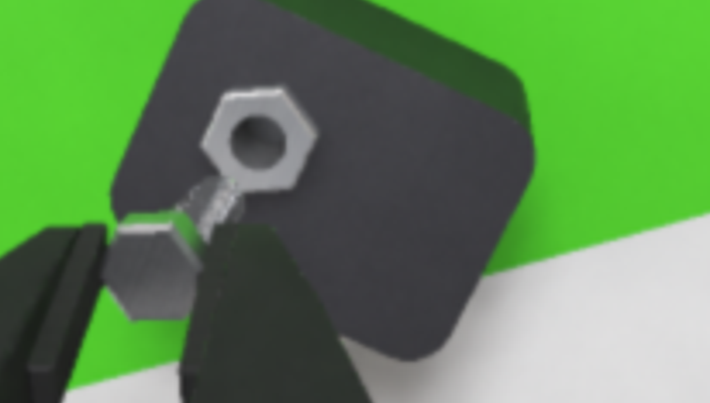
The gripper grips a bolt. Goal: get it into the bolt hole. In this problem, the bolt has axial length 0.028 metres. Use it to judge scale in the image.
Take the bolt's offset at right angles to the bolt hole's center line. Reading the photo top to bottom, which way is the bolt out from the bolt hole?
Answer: Toward the top

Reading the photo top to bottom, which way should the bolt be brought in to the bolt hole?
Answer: Toward the bottom

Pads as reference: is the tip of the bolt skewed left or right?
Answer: Right

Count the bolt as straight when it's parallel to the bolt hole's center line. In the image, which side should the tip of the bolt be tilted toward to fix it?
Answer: Left

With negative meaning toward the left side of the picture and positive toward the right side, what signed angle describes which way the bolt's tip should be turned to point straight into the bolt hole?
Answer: -5°

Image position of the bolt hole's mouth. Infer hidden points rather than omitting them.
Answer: (258, 142)

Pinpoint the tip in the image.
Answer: (218, 200)

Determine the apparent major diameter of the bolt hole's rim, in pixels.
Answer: 57

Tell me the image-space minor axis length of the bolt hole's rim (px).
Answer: 55

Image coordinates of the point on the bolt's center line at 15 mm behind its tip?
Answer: (183, 238)

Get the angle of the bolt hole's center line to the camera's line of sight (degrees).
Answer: 14

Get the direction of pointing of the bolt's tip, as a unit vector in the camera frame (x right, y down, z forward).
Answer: [0.13, -0.27, 0.95]

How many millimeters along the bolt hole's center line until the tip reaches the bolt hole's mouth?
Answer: Can't tell exactly from nearly end-on: about 29 to 51 mm. A side view would help.

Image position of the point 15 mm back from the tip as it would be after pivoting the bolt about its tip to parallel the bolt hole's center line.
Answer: (196, 238)

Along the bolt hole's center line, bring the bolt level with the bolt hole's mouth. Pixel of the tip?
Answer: (258, 135)
